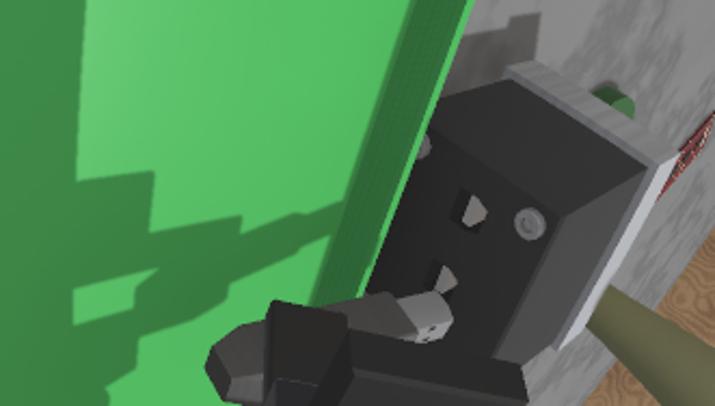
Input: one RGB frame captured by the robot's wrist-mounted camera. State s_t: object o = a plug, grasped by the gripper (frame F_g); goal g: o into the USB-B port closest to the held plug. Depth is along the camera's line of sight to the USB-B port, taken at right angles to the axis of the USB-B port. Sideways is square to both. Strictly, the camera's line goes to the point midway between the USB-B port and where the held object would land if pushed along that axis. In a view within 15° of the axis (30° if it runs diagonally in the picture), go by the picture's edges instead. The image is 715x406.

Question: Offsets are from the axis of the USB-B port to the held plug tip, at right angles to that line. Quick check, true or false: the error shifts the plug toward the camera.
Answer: True

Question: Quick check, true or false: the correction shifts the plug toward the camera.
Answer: False

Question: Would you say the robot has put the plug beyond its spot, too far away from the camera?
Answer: No

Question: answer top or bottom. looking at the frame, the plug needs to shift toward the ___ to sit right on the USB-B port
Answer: top

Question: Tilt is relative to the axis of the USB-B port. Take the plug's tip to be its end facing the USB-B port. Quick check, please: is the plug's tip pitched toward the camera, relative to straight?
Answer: Yes

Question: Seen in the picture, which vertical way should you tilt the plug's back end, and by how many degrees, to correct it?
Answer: Down, 12.1°

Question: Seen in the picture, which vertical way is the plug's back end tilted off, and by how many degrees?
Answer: Up, 12.1°

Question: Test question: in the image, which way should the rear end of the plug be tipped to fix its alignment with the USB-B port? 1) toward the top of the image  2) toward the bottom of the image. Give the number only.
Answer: 2
